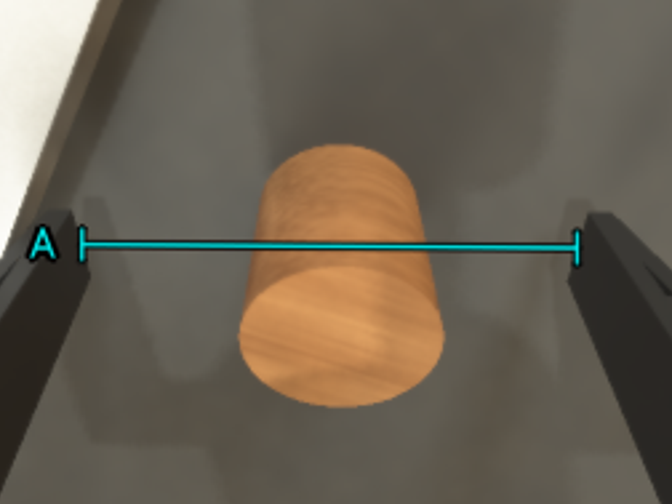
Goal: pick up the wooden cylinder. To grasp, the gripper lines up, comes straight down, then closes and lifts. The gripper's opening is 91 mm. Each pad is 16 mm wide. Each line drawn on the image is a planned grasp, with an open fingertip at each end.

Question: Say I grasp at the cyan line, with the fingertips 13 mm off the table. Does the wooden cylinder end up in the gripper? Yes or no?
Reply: Yes
